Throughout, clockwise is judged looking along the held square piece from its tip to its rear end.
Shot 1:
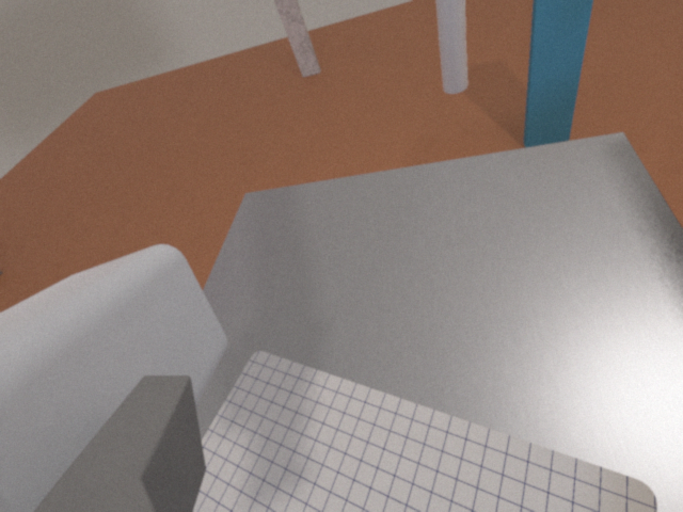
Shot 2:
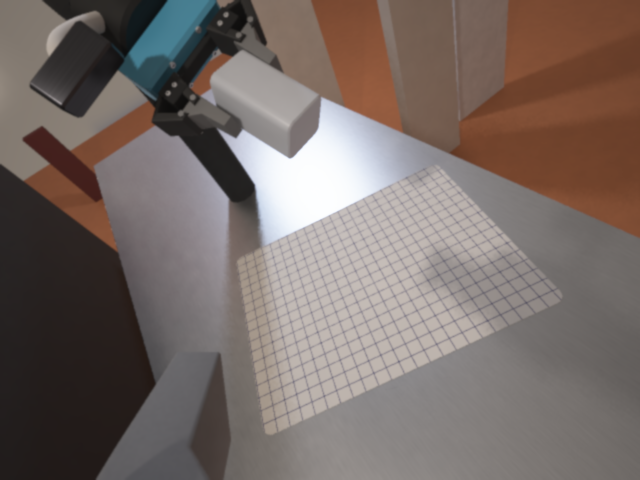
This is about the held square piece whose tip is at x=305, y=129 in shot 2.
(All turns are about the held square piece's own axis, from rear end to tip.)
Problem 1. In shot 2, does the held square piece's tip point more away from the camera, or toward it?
toward
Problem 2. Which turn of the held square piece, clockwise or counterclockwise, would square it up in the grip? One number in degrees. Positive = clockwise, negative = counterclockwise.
-19
